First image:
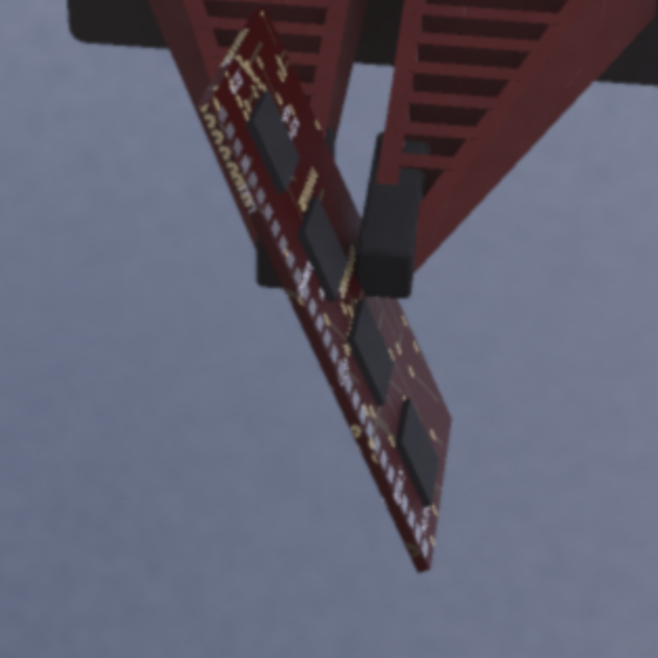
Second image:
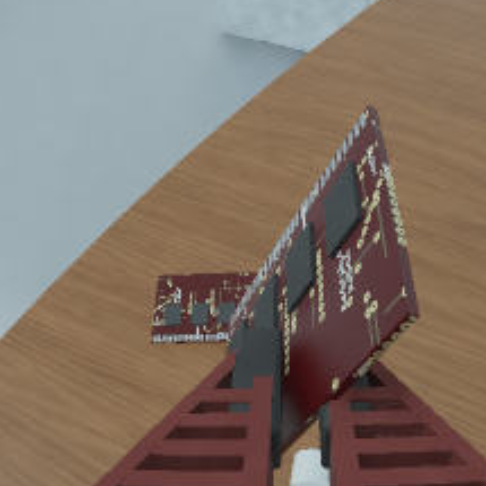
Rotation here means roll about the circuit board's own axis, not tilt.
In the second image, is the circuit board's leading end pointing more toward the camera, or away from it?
Away

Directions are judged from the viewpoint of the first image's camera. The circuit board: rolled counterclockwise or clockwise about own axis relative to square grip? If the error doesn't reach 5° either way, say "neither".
Counterclockwise

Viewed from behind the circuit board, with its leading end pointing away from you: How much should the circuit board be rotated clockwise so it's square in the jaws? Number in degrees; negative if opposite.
-27

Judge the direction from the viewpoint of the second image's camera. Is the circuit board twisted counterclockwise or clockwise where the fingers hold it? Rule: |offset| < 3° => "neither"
Clockwise
